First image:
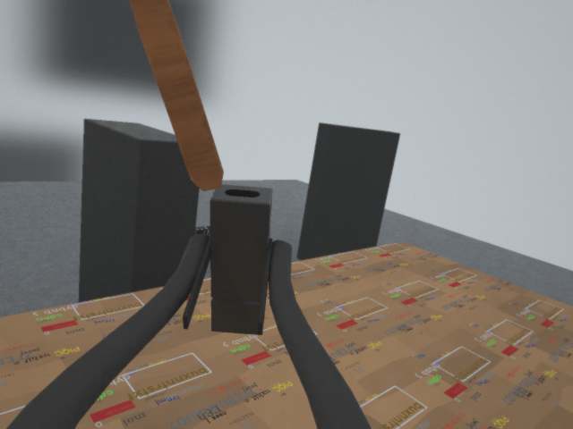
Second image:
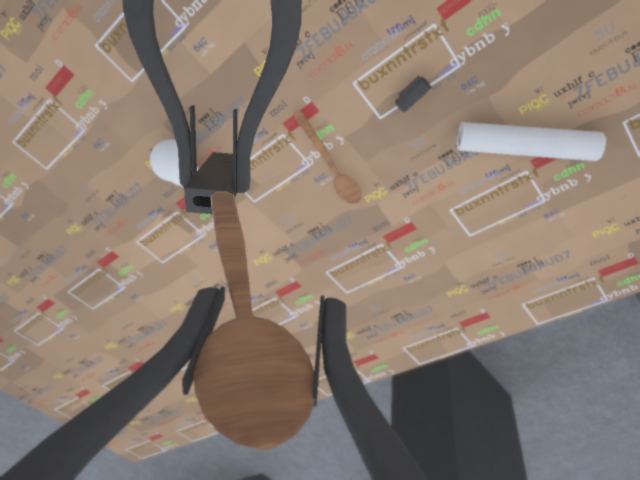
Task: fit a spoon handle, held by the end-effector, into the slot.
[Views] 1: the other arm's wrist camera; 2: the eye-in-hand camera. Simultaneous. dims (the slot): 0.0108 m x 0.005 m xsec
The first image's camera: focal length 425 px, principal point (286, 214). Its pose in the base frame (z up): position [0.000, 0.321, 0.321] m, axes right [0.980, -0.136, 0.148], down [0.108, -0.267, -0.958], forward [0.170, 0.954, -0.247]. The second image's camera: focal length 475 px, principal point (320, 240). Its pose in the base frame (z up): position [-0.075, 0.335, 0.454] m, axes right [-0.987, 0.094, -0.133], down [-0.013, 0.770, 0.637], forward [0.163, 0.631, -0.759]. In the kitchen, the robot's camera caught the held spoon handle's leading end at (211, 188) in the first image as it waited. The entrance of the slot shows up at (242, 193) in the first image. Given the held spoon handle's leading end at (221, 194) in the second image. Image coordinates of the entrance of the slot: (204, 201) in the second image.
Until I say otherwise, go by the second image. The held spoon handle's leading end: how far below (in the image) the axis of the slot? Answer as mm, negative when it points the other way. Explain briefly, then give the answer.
Leading end at (221, 194), slot at (204, 201)
Gap along the axis ≈ 3.5 mm
Pushed straight in, it lands at (223, 190)
Its miss has a component of 11.2 px toward the top of the picture
Scale that way ≈ 2.15 px/mm
Offset = 11.2 / 2.15 = 5.2 mm
Answer: -5.2
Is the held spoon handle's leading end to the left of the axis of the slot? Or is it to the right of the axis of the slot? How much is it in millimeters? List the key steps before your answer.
Leading end at (221, 194), slot at (204, 201)
Gap along the axis ≈ 3.5 mm
Pushed straight in, it lands at (223, 190)
Its miss has a component of 19.9 px right
Scale that way ≈ 2.28 px/mm
Offset = 19.9 / 2.28 = 8.7 mm
Answer: 8.7 mm right
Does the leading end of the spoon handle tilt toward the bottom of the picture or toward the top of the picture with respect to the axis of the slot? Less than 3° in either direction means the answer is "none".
none
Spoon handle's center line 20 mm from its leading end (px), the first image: (189, 121)
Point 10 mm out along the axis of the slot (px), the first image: (243, 162)
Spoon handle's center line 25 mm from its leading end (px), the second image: (226, 219)
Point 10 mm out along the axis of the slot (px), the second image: (198, 211)
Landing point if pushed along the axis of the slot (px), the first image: (211, 199)
